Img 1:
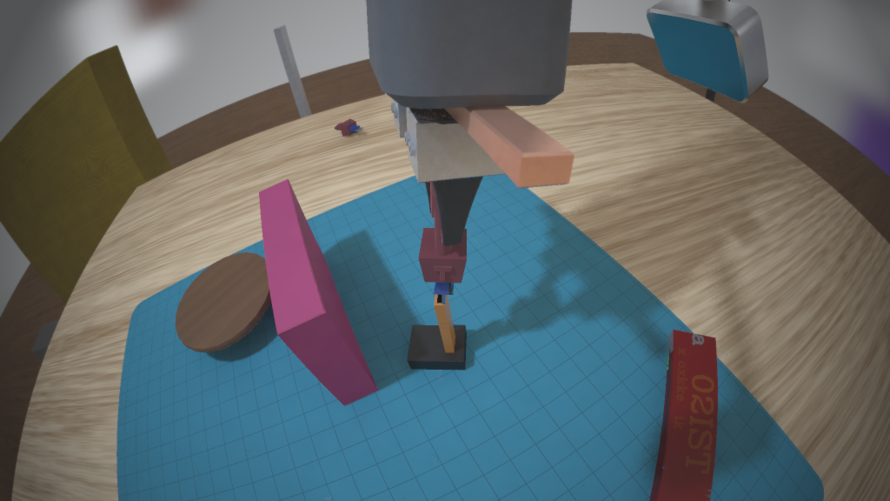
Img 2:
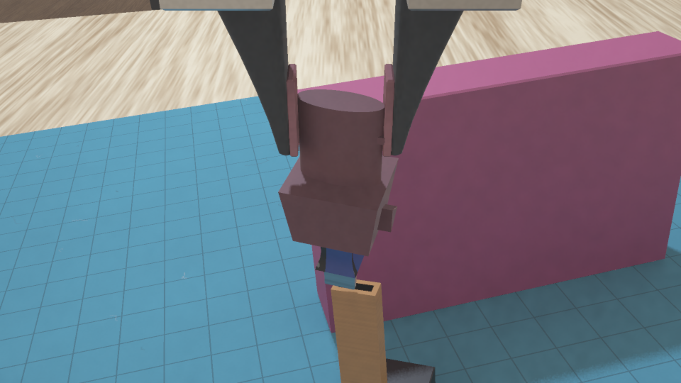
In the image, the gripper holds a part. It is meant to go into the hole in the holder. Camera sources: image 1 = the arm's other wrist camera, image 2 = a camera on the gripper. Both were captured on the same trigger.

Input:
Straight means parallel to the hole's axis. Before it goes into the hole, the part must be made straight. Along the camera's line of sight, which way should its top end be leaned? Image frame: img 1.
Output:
Toward the camera

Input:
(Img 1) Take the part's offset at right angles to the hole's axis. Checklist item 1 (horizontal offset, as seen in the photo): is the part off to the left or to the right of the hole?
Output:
Right

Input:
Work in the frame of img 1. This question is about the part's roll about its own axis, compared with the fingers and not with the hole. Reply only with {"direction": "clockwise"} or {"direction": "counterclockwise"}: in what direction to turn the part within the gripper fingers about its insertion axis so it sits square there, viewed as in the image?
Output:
{"direction": "counterclockwise"}

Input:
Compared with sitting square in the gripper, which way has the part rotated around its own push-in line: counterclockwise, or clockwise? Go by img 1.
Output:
It has rotated clockwise, by 17 degrees.

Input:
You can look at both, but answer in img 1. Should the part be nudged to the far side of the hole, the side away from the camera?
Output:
Yes

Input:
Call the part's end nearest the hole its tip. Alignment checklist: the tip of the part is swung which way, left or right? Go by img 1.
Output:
left

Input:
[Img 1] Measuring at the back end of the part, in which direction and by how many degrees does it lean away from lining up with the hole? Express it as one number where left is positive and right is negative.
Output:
-8°
